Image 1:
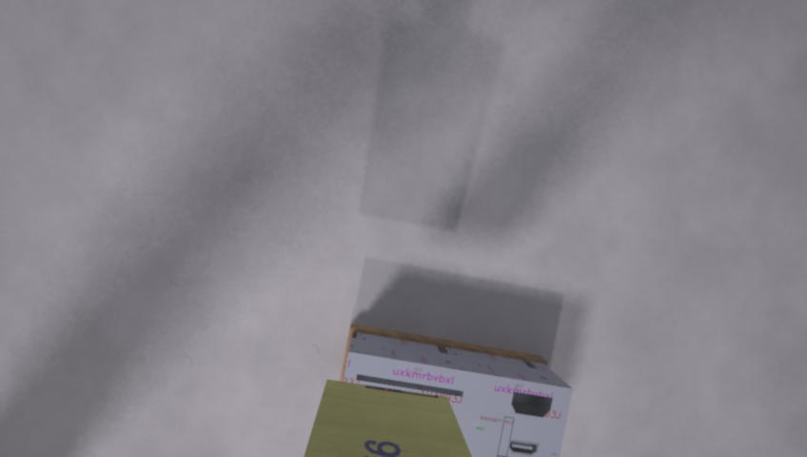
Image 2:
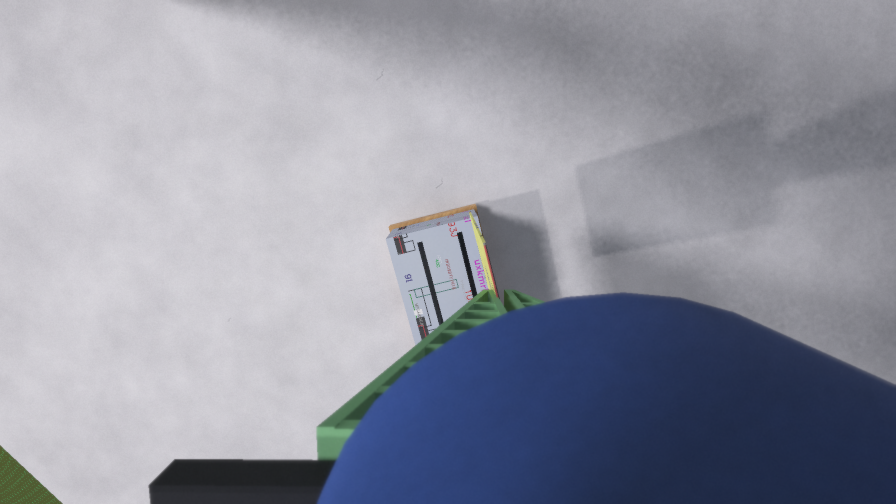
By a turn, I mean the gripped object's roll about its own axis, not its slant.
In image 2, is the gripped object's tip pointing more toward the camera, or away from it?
Away

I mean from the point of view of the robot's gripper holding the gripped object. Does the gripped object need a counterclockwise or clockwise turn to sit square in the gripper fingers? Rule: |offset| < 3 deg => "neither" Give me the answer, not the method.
Clockwise

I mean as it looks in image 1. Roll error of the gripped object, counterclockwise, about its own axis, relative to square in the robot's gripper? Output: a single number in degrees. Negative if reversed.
15

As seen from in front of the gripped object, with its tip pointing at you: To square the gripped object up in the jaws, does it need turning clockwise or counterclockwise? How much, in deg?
15 deg counterclockwise

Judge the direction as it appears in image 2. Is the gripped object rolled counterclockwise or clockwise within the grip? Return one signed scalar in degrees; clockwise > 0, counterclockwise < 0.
-15
